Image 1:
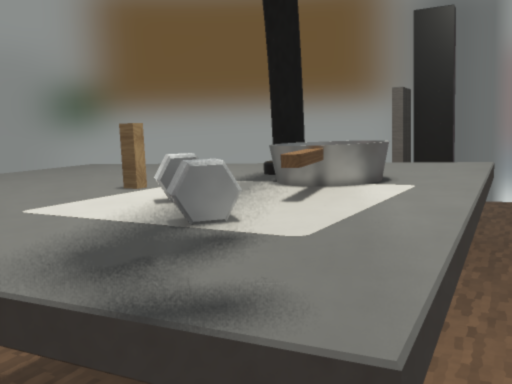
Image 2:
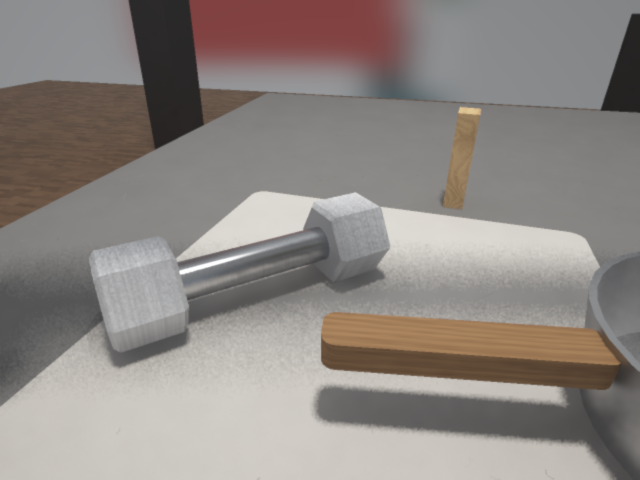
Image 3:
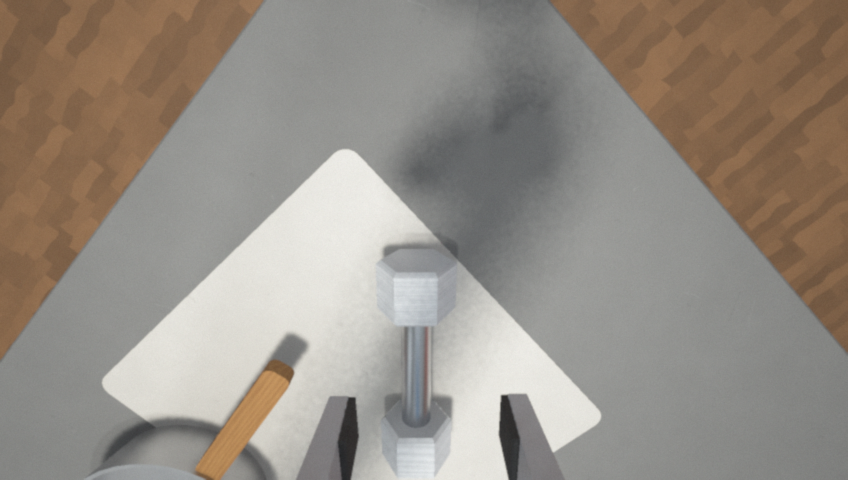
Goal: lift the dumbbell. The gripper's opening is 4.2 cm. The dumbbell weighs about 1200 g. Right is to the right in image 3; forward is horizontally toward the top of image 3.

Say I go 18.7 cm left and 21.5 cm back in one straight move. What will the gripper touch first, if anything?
Nothing
